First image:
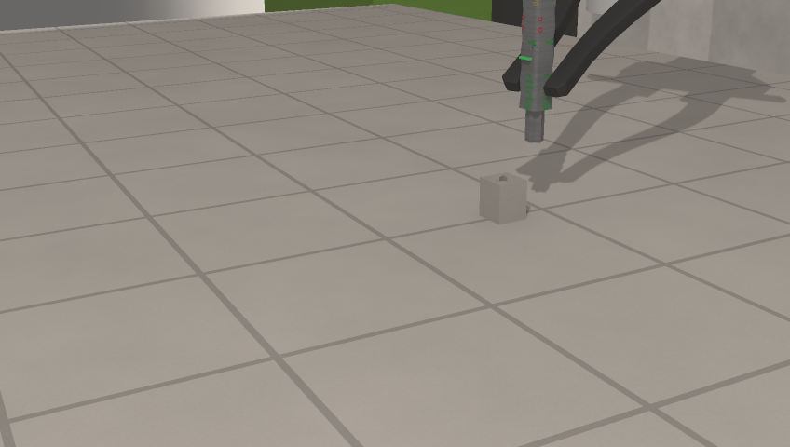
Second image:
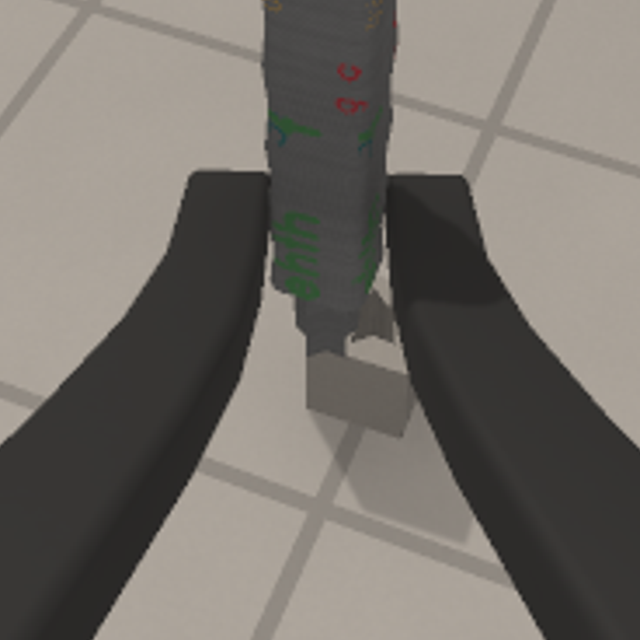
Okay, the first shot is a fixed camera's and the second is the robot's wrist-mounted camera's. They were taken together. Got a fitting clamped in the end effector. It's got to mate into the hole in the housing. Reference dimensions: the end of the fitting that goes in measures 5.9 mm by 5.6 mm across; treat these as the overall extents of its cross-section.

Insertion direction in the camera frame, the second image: [-0.02, 0.61, 0.79]
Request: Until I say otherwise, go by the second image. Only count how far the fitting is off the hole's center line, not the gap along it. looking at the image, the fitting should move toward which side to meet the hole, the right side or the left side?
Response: the right side
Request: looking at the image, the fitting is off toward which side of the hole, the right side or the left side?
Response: the left side
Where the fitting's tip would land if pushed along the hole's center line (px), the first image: (533, 174)
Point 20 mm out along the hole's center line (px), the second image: (381, 191)
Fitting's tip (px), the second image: (326, 336)
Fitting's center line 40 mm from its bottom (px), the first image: (538, 11)
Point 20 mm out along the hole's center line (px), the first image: (505, 115)
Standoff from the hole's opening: 10.8 mm
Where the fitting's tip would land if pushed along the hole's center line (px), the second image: (325, 398)
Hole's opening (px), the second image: (374, 318)
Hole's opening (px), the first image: (503, 178)
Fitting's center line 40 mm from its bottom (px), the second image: (331, 8)
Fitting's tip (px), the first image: (534, 141)
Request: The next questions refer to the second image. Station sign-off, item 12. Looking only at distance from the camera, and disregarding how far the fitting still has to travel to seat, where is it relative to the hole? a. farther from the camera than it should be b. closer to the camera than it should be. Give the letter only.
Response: b
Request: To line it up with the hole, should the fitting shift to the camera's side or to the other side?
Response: the other side
